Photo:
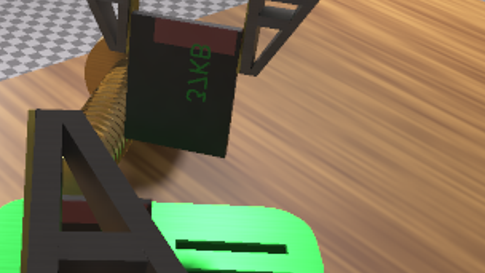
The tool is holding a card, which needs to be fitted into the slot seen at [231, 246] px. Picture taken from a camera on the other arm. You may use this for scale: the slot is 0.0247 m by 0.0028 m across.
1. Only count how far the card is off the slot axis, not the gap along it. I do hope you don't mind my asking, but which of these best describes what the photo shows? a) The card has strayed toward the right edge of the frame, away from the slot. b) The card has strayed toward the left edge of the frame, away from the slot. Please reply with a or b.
b
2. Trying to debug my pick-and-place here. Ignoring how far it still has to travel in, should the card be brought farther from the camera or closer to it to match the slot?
Closer
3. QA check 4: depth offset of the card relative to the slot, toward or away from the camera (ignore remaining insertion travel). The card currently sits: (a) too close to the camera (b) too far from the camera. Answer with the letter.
b
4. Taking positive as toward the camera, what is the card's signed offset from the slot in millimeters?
-13.8 mm
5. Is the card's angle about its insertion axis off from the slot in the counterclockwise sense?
No.
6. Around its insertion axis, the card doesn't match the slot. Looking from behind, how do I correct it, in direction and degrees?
Counter-clockwise by 16°
